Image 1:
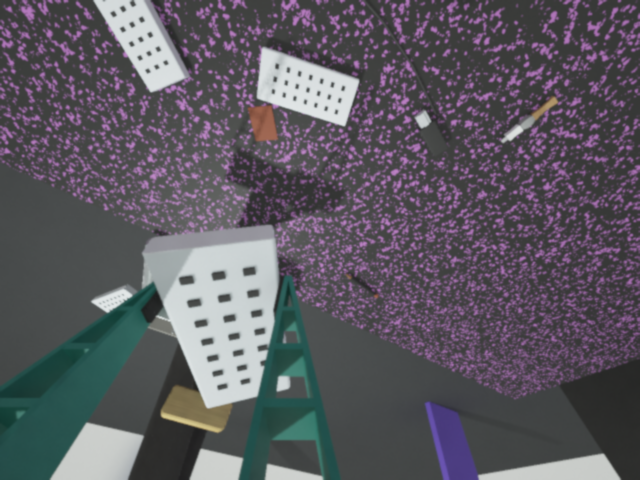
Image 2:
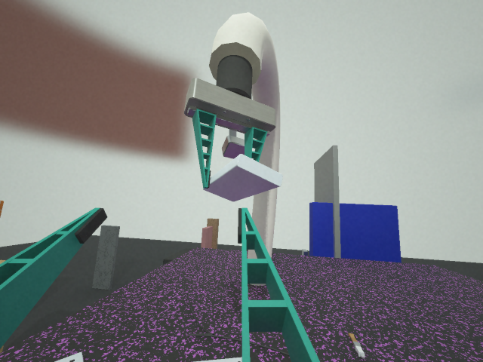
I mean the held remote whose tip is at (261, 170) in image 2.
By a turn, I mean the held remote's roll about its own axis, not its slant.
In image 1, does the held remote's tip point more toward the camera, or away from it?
Away
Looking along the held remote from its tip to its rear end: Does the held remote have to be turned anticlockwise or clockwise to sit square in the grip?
Anticlockwise
